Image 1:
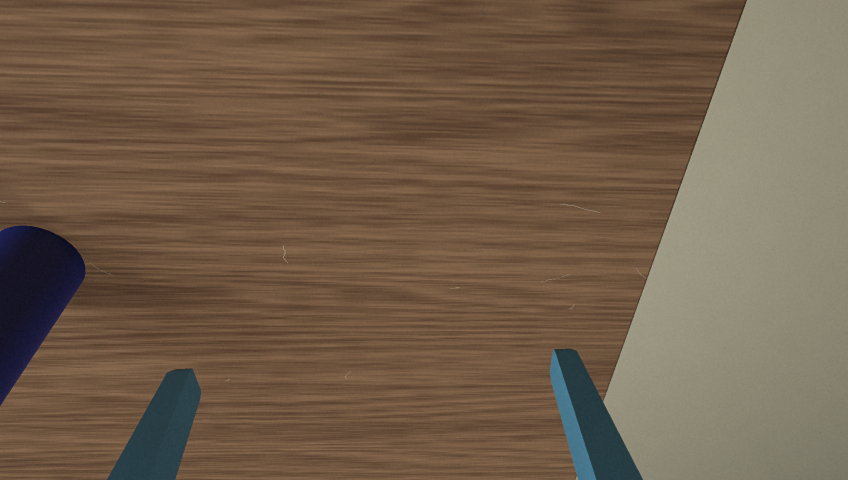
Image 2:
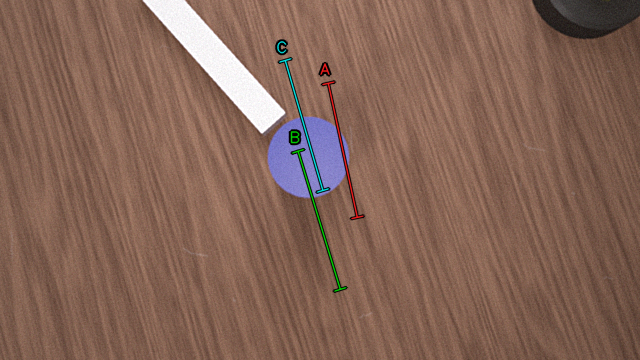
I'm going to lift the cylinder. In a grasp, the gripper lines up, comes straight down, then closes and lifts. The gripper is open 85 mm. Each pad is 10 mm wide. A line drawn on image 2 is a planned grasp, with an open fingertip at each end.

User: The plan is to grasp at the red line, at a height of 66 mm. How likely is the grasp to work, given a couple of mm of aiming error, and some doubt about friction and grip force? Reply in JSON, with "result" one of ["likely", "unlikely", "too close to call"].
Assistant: {"result": "unlikely"}
